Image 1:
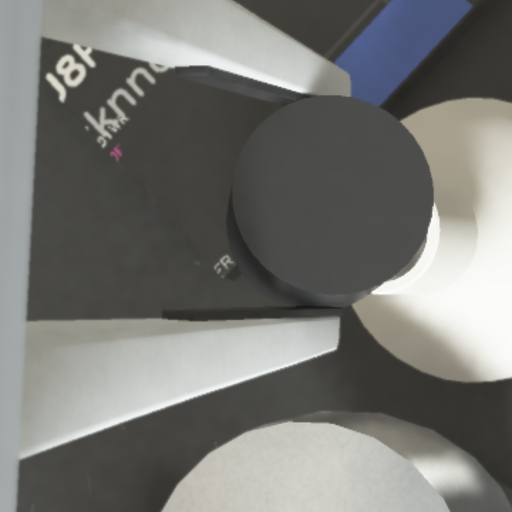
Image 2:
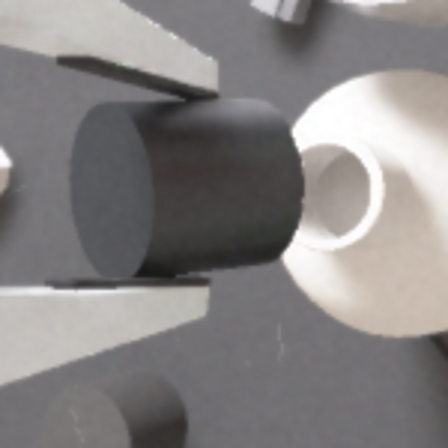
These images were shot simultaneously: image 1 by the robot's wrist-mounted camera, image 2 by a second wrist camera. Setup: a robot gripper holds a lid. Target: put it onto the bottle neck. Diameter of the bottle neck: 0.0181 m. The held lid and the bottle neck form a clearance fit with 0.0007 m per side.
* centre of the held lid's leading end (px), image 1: (315, 224)
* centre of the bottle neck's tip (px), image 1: (379, 230)
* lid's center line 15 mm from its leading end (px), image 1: (327, 204)
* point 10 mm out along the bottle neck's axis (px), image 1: (349, 227)
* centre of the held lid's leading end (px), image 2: (256, 181)
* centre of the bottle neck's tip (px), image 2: (325, 191)
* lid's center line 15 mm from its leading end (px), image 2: (158, 189)
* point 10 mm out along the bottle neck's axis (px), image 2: (300, 187)
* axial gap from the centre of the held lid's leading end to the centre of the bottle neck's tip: 2.27 cm
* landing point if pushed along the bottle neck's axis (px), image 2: (317, 190)
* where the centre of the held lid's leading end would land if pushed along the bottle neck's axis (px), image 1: (388, 231)

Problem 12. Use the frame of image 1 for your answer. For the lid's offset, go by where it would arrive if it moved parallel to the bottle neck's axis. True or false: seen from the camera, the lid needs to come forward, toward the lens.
False

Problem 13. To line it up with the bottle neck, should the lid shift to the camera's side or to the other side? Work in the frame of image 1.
the other side

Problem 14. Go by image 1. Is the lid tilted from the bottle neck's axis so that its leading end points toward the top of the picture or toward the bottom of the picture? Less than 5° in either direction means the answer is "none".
down

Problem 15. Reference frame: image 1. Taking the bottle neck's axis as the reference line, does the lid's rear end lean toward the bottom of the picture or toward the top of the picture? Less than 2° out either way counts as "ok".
up

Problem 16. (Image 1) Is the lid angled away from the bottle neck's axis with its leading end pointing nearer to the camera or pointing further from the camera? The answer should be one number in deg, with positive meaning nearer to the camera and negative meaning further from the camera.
-32

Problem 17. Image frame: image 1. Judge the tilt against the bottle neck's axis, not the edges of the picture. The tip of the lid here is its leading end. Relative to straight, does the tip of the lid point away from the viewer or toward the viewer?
away
